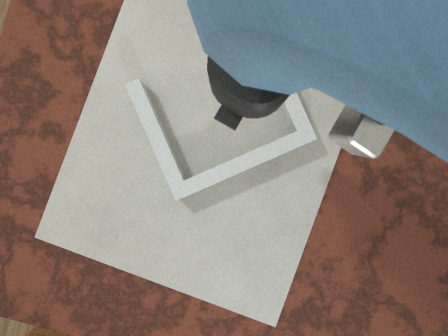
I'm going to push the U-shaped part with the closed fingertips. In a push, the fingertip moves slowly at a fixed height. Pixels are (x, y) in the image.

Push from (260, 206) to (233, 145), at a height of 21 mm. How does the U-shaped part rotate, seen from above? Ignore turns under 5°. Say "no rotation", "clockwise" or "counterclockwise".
no rotation
